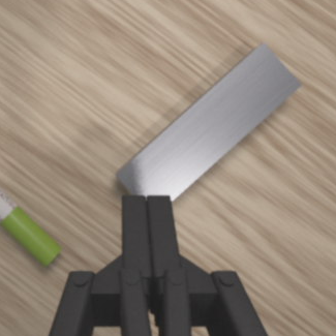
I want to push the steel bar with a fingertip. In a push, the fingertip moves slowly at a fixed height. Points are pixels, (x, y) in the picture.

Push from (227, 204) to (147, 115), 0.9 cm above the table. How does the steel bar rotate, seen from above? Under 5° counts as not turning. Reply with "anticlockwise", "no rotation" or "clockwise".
clockwise
